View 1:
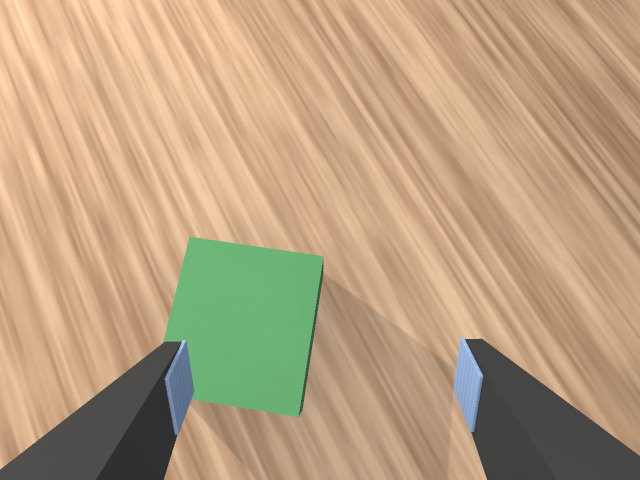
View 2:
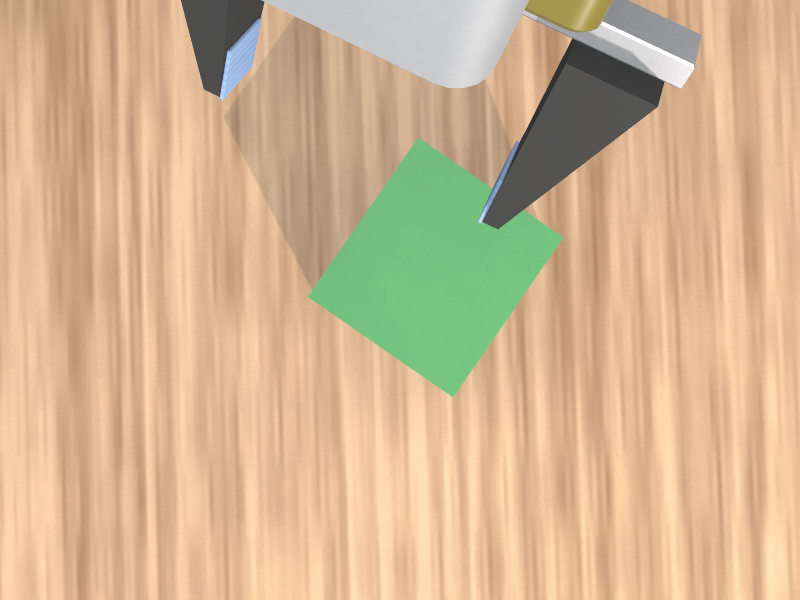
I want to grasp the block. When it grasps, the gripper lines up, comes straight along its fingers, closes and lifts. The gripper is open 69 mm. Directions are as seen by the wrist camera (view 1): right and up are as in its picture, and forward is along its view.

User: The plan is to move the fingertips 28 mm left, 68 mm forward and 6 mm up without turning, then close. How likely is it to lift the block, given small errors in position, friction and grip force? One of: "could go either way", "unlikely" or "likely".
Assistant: likely
